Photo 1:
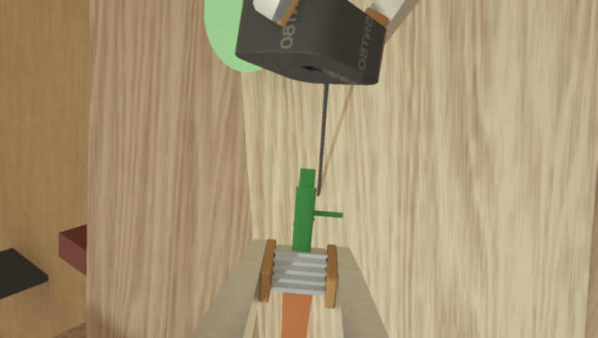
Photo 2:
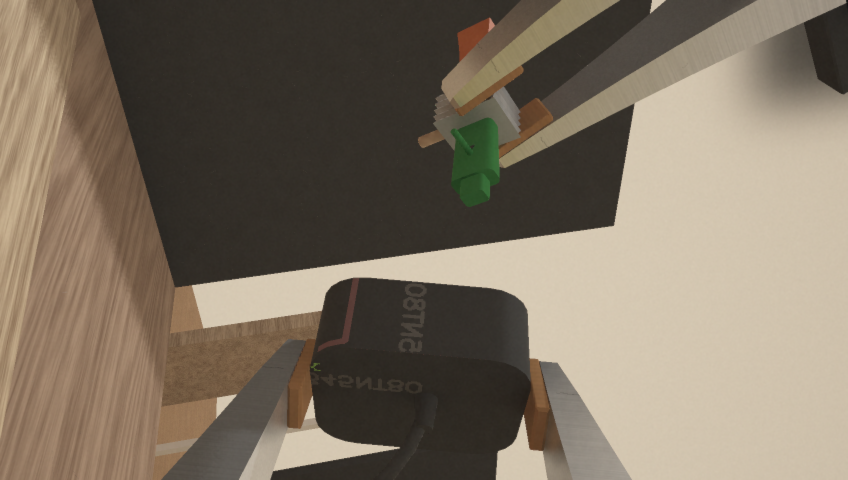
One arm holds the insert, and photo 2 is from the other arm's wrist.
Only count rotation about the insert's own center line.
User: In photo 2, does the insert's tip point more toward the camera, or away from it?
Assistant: Toward

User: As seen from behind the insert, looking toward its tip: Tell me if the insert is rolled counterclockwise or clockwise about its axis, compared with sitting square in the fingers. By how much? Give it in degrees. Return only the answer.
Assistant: 0°
